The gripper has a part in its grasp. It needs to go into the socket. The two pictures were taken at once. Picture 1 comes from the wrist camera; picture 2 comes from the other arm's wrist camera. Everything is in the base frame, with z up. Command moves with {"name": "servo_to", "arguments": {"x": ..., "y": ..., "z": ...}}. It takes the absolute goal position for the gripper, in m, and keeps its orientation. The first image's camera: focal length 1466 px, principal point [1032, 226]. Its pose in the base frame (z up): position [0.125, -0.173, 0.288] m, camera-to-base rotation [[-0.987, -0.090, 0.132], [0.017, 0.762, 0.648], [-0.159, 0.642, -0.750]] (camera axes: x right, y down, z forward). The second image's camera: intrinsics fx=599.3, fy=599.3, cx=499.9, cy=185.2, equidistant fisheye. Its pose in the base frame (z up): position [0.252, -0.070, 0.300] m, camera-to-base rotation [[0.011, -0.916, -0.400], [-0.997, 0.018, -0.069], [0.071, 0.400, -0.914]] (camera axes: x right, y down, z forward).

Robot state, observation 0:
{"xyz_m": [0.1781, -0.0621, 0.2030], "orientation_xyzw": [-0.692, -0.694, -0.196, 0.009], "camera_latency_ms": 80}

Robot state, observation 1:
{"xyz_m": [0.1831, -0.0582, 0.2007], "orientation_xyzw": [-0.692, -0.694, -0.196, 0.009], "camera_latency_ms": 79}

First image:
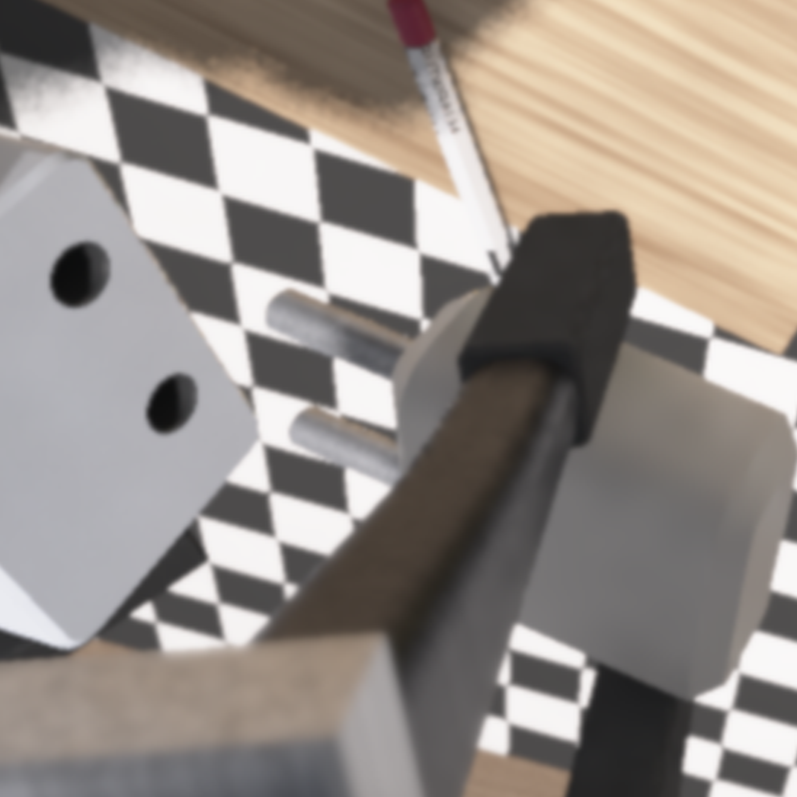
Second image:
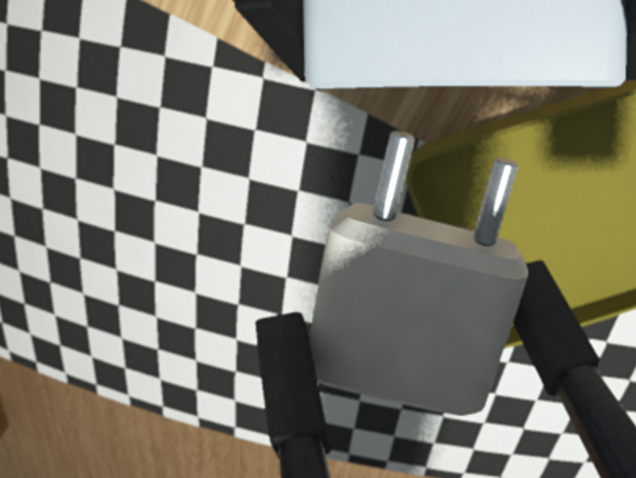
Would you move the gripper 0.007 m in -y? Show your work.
Now at [0.1831, -0.0582, 0.2007]
Move by [0.0000, -0.0070, 0.0000]
x: 0.1831 + 0.0000 = 0.1831
y: -0.0582 - 0.0070 = -0.0652
z: 0.2007 + 0.0000 = 0.2007
=> {"name": "servo_to", "arguments": {"x": 0.1831, "y": -0.0652, "z": 0.2007}}
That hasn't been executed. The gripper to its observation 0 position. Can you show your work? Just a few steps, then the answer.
Now at [0.1831, -0.0582, 0.2007]
Move by [-0.0050, -0.0039, 0.0023]
x: 0.1831 - 0.0050 = 0.1781
y: -0.0582 - 0.0039 = -0.0621
z: 0.2007 + 0.0023 = 0.2030
=> {"name": "servo_to", "arguments": {"x": 0.1781, "y": -0.0621, "z": 0.2030}}
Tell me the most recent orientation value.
[-0.692, -0.694, -0.196, 0.009]
